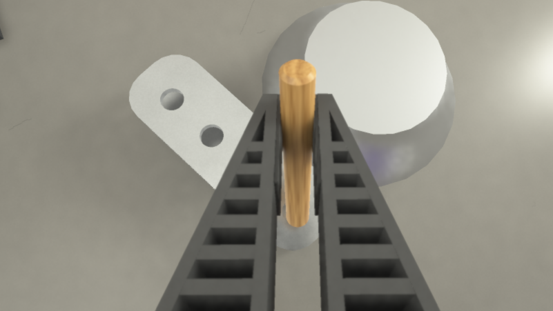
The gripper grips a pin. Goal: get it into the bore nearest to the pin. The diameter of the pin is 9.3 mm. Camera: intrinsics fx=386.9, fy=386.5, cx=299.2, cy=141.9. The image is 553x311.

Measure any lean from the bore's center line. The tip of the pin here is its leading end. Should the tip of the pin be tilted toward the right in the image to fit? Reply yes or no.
no
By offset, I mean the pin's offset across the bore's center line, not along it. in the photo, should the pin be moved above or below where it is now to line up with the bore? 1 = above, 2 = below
1
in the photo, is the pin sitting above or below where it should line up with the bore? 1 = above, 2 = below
2
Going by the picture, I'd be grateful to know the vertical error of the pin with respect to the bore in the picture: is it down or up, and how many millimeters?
Down, 3.1 mm
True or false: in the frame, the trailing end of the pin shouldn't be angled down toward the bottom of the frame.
False
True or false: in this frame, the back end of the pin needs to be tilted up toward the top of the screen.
False
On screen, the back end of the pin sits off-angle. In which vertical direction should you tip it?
Down
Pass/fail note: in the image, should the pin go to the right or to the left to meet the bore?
To the left
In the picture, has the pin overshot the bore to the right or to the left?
It has overshot to the right.
